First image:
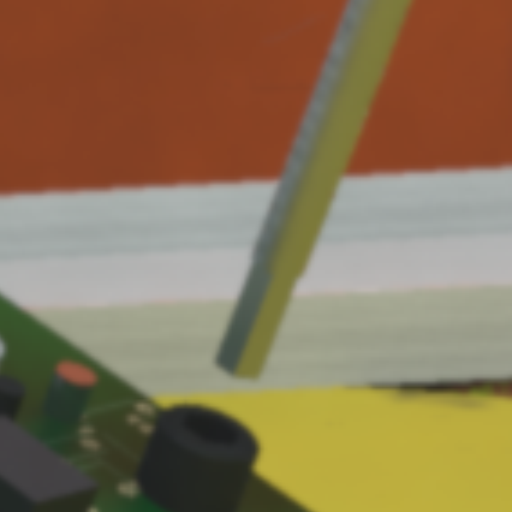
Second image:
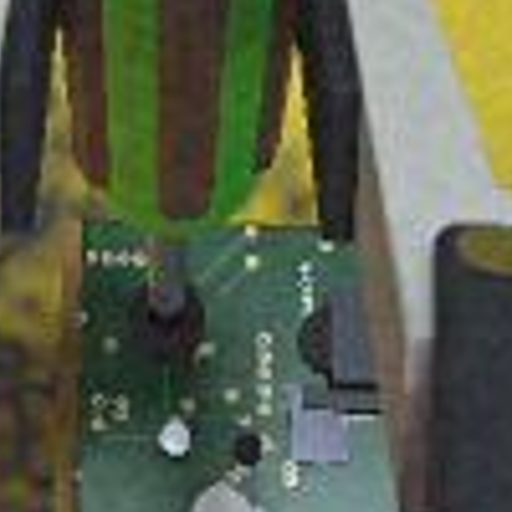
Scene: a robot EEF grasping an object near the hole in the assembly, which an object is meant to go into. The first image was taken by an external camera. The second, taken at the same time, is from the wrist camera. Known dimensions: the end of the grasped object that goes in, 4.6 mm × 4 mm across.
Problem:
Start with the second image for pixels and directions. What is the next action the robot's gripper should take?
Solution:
It's lined up and straight, so slide it straight in.

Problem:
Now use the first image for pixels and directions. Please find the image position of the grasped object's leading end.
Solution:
(237, 368)

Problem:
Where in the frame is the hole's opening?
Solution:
(210, 429)

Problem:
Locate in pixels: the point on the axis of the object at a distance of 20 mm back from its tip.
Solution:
(318, 158)

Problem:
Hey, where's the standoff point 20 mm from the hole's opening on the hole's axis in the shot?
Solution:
(291, 222)

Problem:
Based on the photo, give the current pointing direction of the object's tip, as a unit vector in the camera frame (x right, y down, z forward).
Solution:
[-0.25, 0.86, 0.45]

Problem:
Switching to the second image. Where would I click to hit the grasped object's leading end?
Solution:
(166, 297)

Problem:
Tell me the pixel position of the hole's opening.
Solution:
(167, 313)

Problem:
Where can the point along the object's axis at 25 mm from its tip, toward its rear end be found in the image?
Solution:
(168, 231)

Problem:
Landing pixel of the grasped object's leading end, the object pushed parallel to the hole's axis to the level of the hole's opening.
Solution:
(166, 312)

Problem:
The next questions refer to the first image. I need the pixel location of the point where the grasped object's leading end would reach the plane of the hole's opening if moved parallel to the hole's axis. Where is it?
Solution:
(213, 429)
